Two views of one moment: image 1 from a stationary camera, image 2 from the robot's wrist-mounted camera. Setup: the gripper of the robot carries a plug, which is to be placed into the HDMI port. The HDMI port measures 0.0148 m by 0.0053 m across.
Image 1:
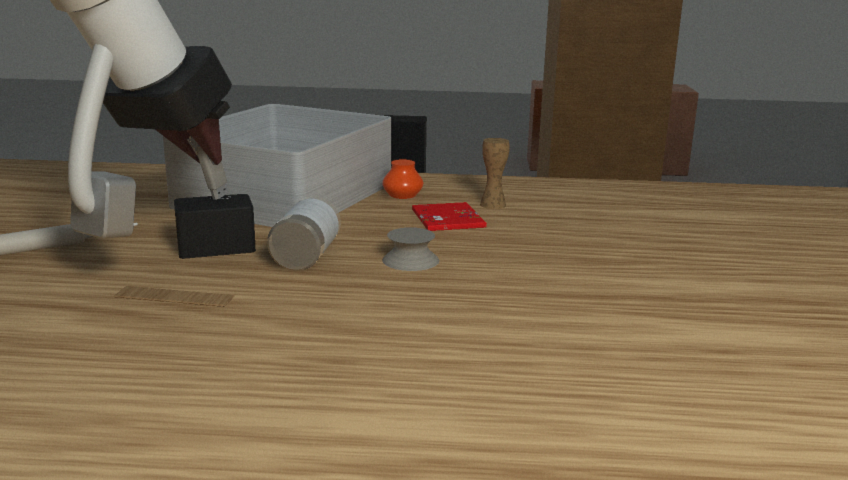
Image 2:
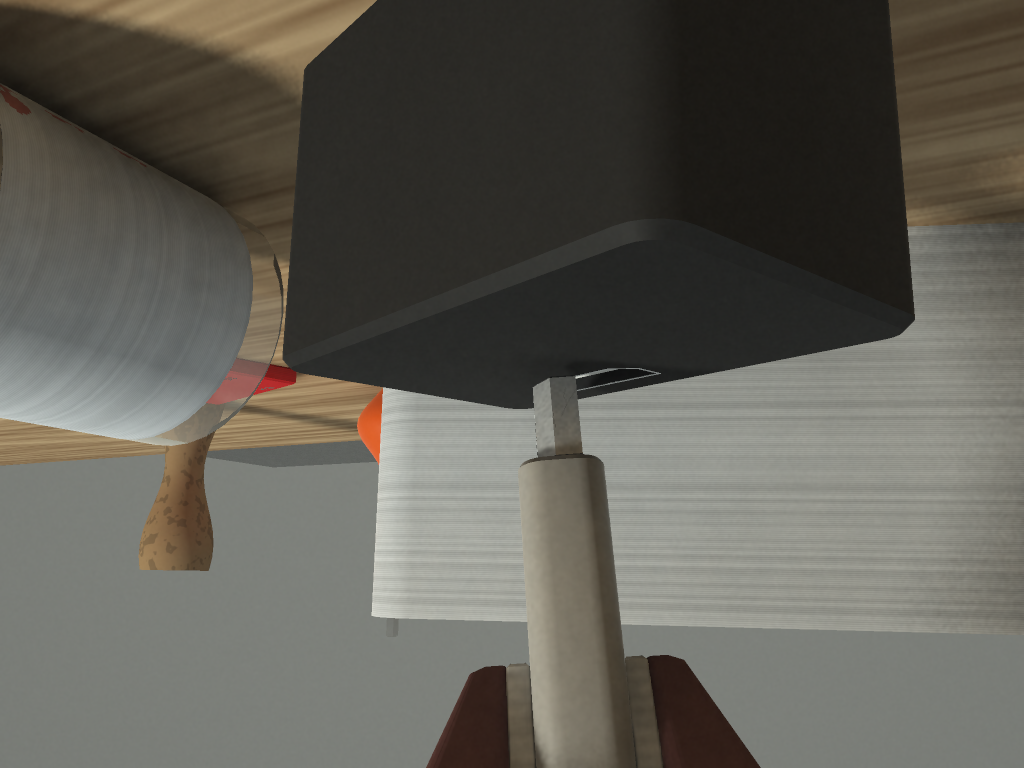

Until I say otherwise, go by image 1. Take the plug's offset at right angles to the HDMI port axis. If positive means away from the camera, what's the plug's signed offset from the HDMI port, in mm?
-6 mm
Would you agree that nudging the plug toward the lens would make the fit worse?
Yes
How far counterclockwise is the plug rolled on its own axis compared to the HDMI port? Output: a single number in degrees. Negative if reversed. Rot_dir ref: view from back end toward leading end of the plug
42
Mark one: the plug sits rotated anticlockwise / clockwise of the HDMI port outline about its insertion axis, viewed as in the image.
anticlockwise
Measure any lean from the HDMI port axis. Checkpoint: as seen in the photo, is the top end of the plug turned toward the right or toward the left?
left
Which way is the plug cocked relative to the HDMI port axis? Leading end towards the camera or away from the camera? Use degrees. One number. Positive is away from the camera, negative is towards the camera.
6
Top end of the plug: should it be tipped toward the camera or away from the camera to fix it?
away
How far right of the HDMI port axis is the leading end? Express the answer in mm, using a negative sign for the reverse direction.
0
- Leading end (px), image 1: [221, 195]
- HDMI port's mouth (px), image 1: [220, 197]
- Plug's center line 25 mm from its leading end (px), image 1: [212, 166]
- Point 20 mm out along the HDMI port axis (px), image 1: [219, 173]
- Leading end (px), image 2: [553, 402]
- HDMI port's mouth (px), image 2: [593, 379]
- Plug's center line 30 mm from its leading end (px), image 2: [577, 685]
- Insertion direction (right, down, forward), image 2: [0.02, -0.98, 0.21]
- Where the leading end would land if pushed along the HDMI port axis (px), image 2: [554, 371]
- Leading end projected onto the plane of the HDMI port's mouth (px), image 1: [221, 200]
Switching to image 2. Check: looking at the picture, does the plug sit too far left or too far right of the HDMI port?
Too far left
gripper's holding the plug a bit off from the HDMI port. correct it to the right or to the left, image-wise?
to the right
